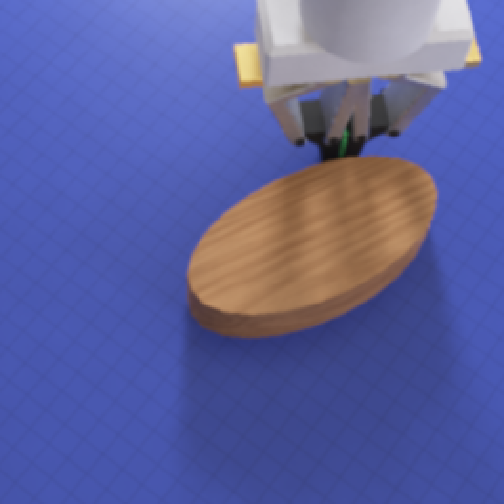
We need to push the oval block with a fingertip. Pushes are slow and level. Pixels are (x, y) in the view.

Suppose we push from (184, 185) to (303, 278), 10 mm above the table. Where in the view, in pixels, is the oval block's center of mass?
(311, 245)

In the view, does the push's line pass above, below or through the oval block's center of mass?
Below it

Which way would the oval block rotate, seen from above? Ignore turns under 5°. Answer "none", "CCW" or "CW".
CCW
